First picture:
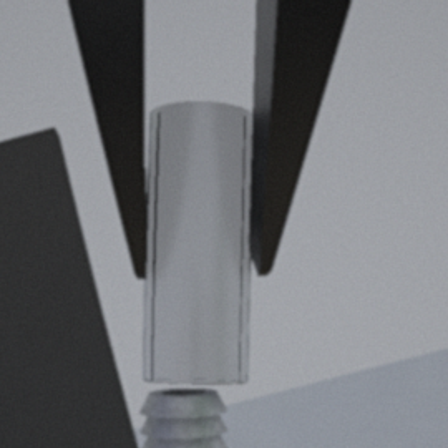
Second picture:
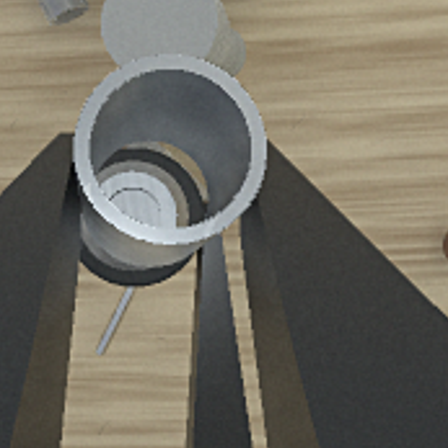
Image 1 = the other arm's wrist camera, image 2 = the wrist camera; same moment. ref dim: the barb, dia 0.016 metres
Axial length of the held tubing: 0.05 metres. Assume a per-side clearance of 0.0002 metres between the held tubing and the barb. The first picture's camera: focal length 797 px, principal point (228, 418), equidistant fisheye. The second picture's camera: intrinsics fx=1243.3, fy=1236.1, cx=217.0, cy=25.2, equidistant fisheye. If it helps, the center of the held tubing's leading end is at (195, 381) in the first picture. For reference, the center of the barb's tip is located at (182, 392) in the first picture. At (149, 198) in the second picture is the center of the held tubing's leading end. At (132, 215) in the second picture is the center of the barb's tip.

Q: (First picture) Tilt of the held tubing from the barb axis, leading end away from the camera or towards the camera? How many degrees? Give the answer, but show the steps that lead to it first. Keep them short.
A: If it were straight, the held tubing would be seen about 83° from end-on
It's seen about 87° from end-on
Its back end leans 87 - 83 = 4° away from the camera, so its leading end points towards the camera
Final answer: Towards, 4°

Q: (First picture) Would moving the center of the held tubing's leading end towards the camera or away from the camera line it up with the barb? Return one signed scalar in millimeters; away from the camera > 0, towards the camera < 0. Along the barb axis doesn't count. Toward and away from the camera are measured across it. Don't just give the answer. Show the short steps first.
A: Leading end at (195, 381), barb at (182, 392)
Gap along the axis ≈ 1.6 mm
Pushed straight on, it lands at (195, 390)
Its miss has a component of 1.9 px away from the camera
Scale that way ≈ 0.74 px/mm
Offset = 1.9 / 0.74 = 2.6 mm
Final answer: -2.6

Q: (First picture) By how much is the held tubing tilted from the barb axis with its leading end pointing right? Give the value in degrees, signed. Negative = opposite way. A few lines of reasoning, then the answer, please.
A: Leading end at (195, 381)
30 mm back along its center line: (198, 219)
If it were straight, that would be at (192, 217)
The difference has a component of 6.7 px right
At about 5.49 px/mm, that's 6.7 / 5.49 = 1.2 mm
Its back end leans asin(1.2 / 30) = 2° that way, so its leading end points left
Final answer: -2

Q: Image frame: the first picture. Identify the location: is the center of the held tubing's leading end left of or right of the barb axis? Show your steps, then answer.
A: Leading end at (195, 381), barb at (182, 392)
Gap along the axis ≈ 1.6 mm
Pushed straight on, it lands at (195, 390)
Its miss has a component of 12.6 px right
Scale that way ≈ 5.49 px/mm
Offset = 12.6 / 5.49 = 2.3 mm
Final answer: Right
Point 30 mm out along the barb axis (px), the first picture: (179, 225)
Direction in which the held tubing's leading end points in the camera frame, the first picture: [-0.02, 1.00, 0.10]
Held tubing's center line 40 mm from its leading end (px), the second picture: (165, 160)
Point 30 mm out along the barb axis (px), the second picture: (128, 210)
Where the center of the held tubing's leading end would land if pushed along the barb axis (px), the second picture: (149, 198)

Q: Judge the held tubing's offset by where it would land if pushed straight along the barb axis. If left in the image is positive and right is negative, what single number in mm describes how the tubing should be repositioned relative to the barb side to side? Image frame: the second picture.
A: +2.4 mm
